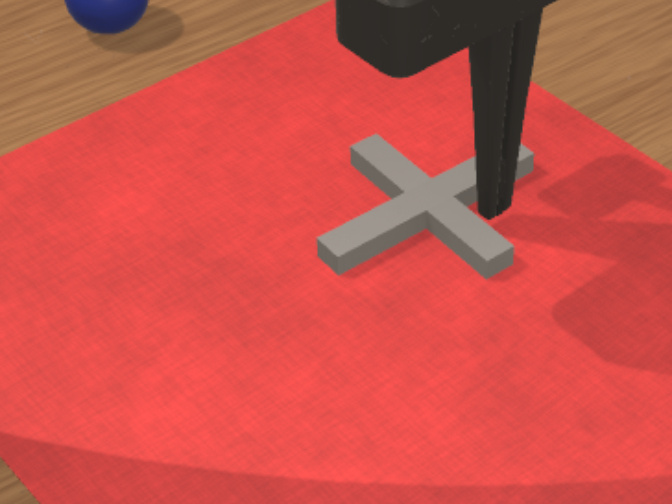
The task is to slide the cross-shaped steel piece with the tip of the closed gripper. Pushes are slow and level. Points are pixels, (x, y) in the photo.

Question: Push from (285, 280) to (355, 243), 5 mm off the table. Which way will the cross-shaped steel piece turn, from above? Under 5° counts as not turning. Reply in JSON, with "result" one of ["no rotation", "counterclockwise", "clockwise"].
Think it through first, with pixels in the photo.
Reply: In the photo, it goes mostly right.
The center of mass is at (428, 203).
The push's line passes through the center of mass.
Pushing right, through the center of mass, slides it with almost no turn.
Answer: {"result": "no rotation"}
